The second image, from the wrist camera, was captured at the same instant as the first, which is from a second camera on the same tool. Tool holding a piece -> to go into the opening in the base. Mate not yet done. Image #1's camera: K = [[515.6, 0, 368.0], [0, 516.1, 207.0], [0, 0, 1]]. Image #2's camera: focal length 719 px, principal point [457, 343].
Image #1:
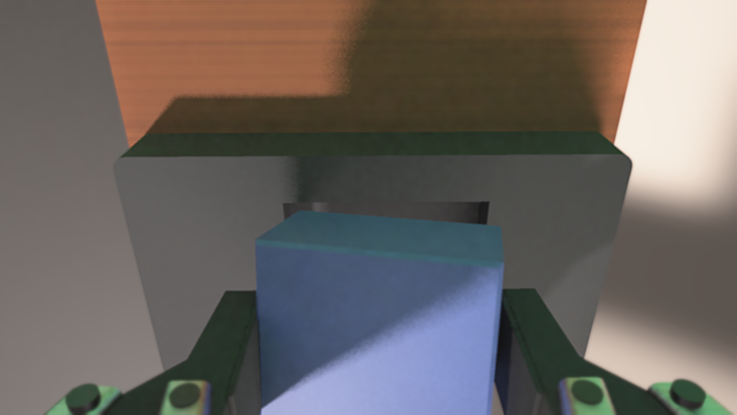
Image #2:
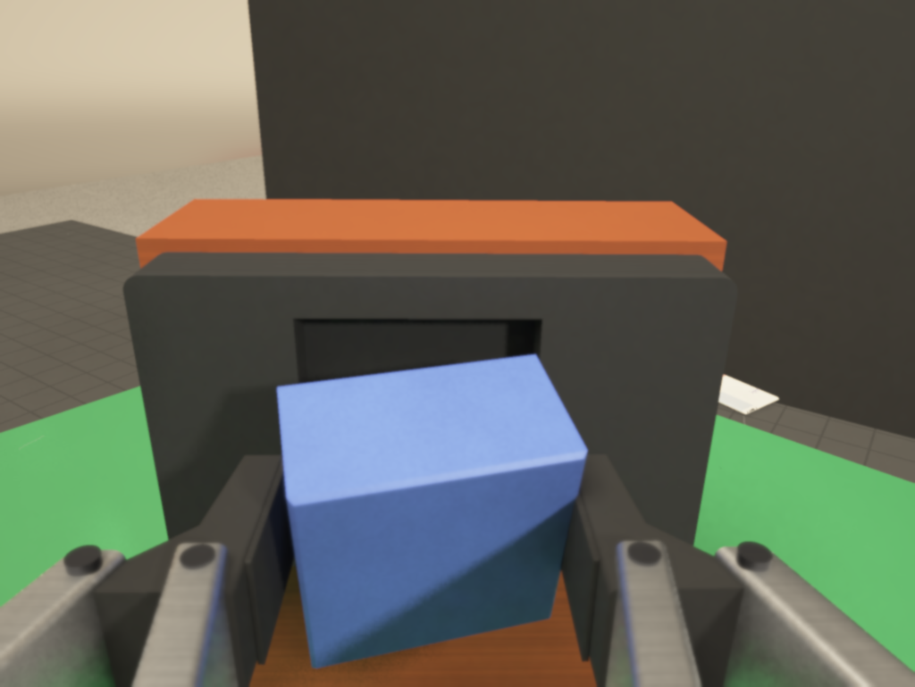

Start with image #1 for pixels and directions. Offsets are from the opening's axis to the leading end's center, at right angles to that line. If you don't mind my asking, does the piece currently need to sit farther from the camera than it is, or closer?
farther
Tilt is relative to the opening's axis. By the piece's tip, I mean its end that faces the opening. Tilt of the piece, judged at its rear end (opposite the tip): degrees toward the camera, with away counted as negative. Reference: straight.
15.5°
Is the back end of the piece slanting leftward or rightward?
It slants leftward.
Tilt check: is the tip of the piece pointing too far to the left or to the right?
right
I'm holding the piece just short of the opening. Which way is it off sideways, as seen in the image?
Right.
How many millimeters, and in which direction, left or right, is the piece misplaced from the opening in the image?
1.6 mm, right
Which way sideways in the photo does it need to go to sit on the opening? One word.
left
